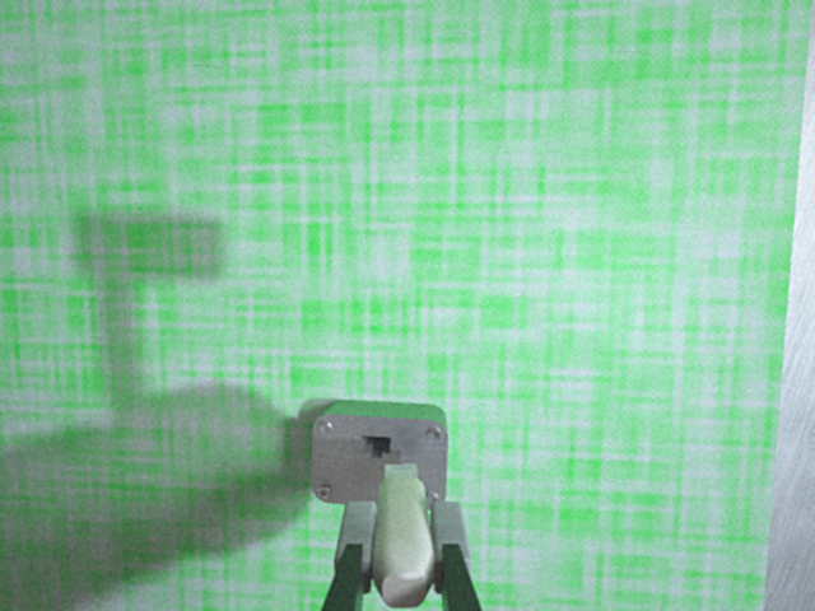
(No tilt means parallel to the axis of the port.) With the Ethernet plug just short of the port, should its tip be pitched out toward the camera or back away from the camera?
Out toward the camera

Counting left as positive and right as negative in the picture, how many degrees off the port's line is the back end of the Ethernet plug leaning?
-5.8°

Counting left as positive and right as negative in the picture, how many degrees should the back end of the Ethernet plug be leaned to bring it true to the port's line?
5.8°

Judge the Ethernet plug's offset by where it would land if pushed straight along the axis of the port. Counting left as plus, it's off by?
-12.1 mm

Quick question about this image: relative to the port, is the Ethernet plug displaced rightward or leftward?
It's displaced rightward.

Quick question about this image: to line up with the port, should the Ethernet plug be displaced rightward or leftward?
It should be displaced leftward.

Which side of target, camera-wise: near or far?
Far.
